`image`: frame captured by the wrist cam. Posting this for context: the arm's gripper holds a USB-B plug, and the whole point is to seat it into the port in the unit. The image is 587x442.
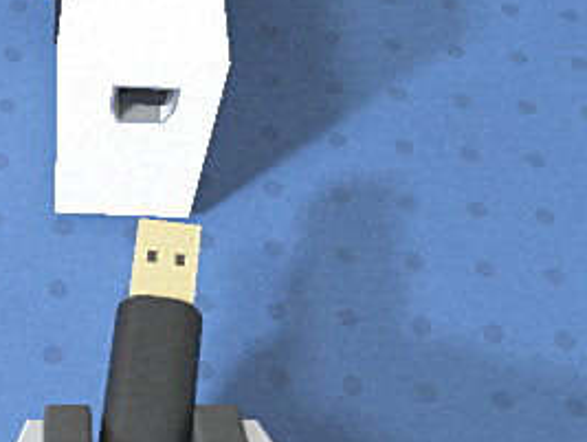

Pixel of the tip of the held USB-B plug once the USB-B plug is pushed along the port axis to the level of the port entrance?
(162, 124)
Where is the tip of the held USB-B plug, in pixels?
(168, 236)
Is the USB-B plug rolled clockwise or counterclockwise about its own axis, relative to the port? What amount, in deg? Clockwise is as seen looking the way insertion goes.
4° counterclockwise
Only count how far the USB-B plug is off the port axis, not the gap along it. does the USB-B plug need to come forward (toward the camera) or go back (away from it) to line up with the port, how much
forward, 4.9 mm
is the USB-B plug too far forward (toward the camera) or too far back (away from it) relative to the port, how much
too far back, 4.9 mm
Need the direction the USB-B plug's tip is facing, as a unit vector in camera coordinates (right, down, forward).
[0.15, -0.75, 0.65]
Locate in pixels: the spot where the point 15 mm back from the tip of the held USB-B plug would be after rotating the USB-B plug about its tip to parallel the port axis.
(173, 340)
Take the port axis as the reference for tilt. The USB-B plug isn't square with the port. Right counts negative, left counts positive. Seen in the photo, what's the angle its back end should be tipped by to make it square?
-8°
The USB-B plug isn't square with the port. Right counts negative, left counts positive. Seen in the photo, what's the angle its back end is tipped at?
8°
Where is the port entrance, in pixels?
(143, 104)
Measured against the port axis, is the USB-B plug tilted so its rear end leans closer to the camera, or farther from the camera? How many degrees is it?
3° closer
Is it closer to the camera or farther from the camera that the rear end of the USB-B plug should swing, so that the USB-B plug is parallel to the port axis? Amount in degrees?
3° farther
